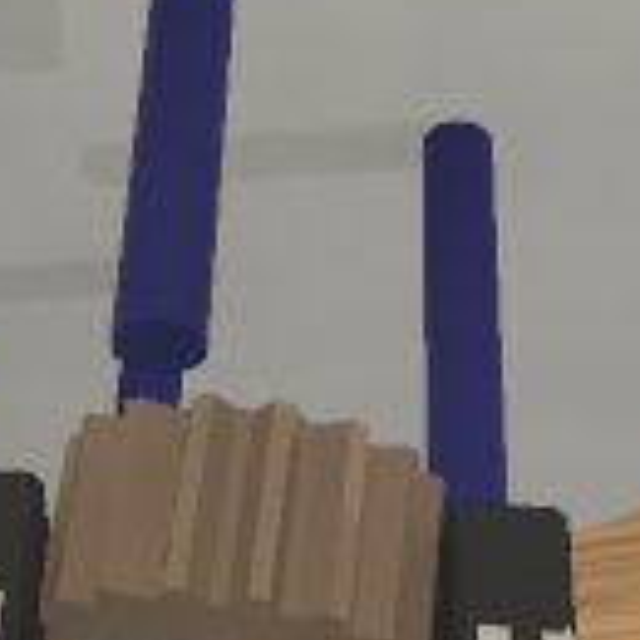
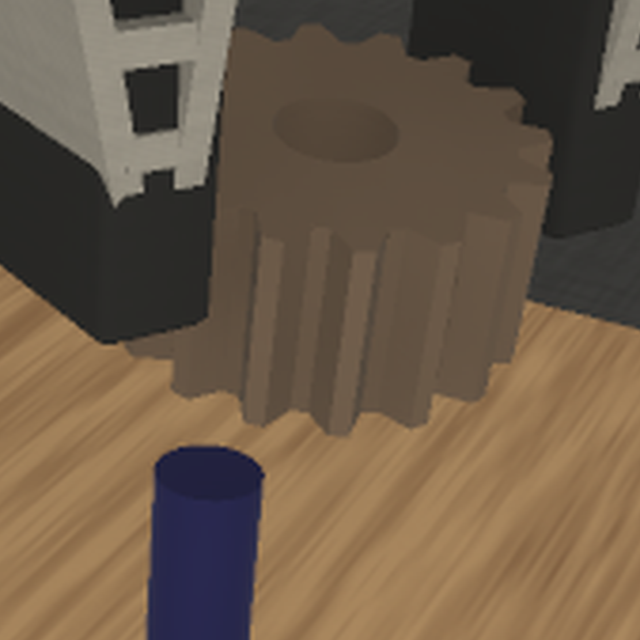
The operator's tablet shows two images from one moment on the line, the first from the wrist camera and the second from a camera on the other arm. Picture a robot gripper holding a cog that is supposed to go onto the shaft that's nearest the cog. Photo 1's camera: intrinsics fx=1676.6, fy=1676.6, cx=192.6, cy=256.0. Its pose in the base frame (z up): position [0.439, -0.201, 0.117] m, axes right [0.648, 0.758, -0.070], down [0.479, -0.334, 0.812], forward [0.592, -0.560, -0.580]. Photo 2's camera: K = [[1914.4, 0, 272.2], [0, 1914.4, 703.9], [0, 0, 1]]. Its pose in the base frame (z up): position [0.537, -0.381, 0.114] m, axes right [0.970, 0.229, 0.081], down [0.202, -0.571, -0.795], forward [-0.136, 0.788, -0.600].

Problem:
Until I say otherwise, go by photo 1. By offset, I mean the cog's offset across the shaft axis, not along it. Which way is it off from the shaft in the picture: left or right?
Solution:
Right
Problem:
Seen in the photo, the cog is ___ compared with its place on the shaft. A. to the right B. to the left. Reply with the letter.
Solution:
A
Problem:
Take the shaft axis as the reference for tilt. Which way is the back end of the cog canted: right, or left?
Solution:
It's canted left.
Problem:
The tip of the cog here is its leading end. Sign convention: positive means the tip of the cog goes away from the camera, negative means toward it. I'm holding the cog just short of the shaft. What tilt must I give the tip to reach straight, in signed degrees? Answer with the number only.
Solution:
7
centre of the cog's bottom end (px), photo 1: x=255, y=473
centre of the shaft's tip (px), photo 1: x=158, y=347
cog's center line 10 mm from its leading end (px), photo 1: x=235, y=612
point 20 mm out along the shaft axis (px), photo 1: x=133, y=601
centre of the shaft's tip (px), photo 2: x=209, y=472
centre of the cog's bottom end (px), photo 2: x=313, y=309
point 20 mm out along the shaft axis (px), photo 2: x=230, y=179
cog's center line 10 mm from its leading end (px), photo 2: x=331, y=170
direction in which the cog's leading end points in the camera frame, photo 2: [-0.09, 0.70, 0.71]
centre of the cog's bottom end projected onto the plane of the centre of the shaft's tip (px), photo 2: x=299, y=444
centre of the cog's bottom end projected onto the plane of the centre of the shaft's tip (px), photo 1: x=261, y=352
